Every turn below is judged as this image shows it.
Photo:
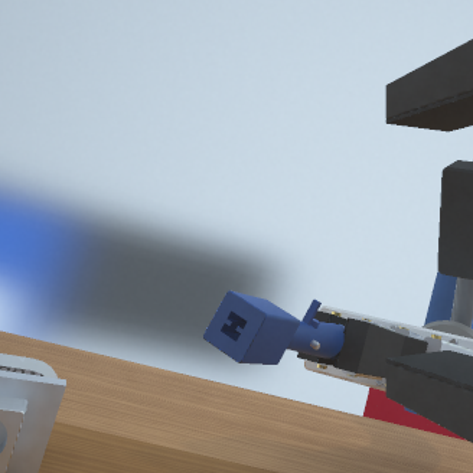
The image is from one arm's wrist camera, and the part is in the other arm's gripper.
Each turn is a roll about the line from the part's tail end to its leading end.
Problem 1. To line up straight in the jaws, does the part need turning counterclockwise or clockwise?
counterclockwise
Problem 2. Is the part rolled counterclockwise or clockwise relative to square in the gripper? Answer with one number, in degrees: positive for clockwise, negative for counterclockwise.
+16
